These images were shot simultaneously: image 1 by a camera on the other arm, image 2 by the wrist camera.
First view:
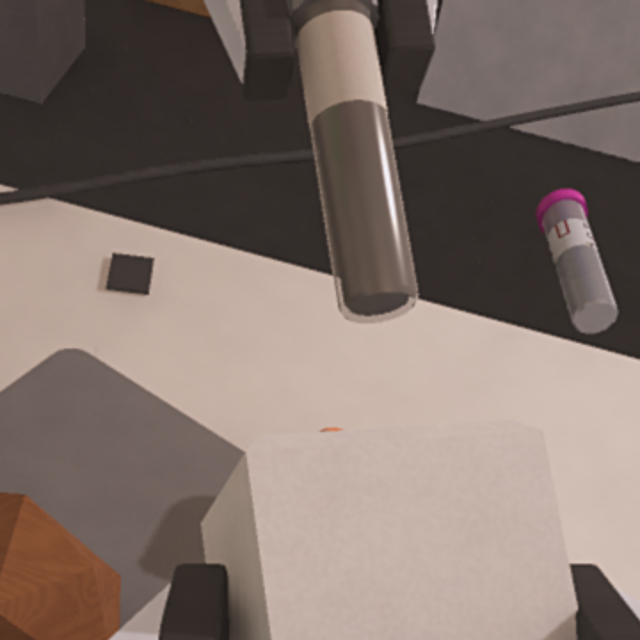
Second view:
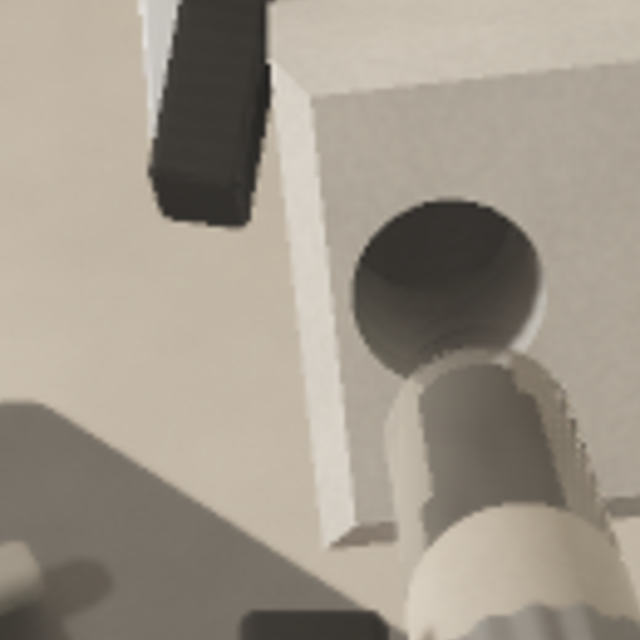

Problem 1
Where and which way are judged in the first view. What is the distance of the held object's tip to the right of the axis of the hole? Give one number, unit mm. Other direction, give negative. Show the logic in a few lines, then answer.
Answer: Tip at (379, 308), hole at (412, 457)
Gap along the axis ≈ 22.2 mm
Pushed straight in, it lands at (405, 463)
Its miss has a component of 8.3 px to the left
Scale that way ≈ 7.63 px/mm
Offset = 8.3 / 7.63 = 1.1 mm
Answer: -1.1
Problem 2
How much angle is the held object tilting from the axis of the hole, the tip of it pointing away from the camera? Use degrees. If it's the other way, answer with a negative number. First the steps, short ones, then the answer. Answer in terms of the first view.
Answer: Tip at (379, 308)
30 mm back along its center line: (347, 114)
If it were straight, that would be at (346, 113)
The difference has a component of 0.8 px further from the camera
At about 4.02 px/mm, that's 0.8 / 4.02 = 0.2 mm
Its rear end leans asin(0.2 / 30) = 0° that way
Answer: 0
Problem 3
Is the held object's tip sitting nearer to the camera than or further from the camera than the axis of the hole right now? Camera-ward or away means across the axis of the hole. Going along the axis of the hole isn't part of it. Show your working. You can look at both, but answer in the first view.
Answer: The first view: tip at (379, 308), hole at (412, 457)
The second view: tip at (479, 432), hole at (448, 294)
Let g be the gap along the axis, d the offset away from the first view's camera, and s the offset to the right in the first view
s ≈ -1.1 mm
In the first view it looks 21.0 mm out along the axis: 0.97 g - 0.25 d = 21.0
In the second view it looks 8.2 mm out along the axis: 0.27 g + 0.83 d - 0.49 s = 8.2
Solving: g = 22.2 mm, d = 2.0 mm
Answer: further
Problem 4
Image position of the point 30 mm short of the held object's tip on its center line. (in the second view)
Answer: (523, 623)
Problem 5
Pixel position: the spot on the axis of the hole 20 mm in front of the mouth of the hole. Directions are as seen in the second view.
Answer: (470, 382)
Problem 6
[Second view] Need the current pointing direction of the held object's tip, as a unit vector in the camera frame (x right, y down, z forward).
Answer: [0.01, -0.33, 0.94]
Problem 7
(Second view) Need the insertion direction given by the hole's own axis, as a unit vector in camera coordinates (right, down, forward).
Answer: [0.00, -0.32, 0.95]
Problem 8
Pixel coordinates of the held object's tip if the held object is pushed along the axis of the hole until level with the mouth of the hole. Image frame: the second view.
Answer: (455, 330)
